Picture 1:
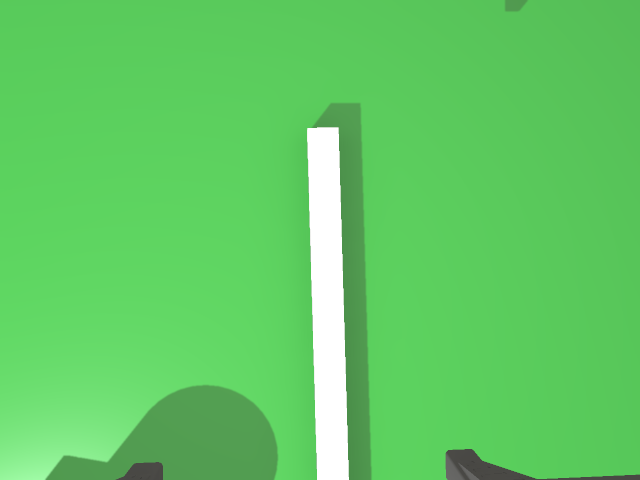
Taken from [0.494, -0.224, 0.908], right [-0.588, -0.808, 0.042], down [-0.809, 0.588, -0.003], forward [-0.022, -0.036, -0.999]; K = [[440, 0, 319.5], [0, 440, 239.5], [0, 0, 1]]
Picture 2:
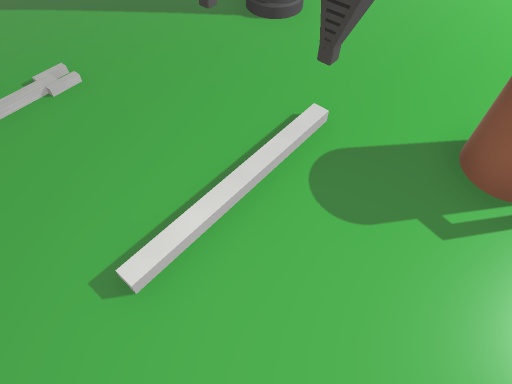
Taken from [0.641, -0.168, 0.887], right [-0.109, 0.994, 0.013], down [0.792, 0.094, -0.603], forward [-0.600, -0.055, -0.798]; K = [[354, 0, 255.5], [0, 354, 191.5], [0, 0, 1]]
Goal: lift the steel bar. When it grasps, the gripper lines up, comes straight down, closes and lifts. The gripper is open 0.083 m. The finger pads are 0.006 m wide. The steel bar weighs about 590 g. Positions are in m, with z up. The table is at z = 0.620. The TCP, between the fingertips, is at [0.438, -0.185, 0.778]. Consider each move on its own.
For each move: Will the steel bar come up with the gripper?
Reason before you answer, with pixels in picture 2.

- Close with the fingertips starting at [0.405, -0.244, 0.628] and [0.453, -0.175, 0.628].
Open fingertips: [203, 154] and [267, 199]
Their height above the table: 0.008 m
Way in: clear.
The fingers overlap it by 0.007 m from their tips.
Width at the pads: 0.019 m
Once gripped, the pads press on it head-on.
Weight: about 590 g
Center of mass: [241, 181], 0.001 m horizontally from the middle of where it's gripped
The pads can hold that.
Answer: Yes.

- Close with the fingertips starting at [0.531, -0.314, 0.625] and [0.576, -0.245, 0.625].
Open fingertips: [85, 263] and [154, 331]
Their height above the table: 0.005 m
Way in: clear.
Between the pads: nothing. They close 0.007 m to the side of it.
Answer: No.
